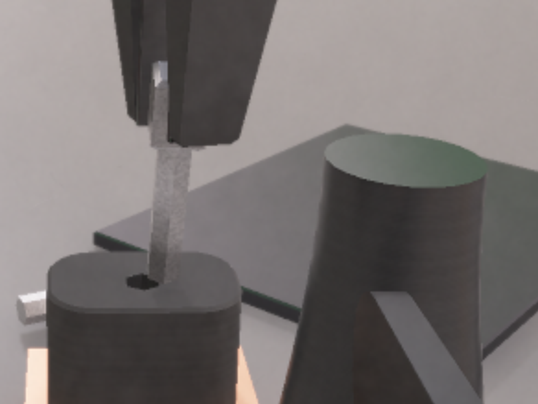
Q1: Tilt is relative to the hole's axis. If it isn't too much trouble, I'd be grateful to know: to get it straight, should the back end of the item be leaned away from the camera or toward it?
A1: Away
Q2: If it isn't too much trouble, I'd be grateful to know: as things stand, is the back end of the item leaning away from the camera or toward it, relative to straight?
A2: Toward
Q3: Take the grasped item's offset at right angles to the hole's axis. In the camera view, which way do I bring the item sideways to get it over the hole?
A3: To the left
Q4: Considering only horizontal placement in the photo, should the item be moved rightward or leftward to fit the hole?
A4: It should be moved leftward.
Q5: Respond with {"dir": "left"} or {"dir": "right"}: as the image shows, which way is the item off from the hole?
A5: {"dir": "right"}
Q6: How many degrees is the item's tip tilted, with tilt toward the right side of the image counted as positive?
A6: -3°
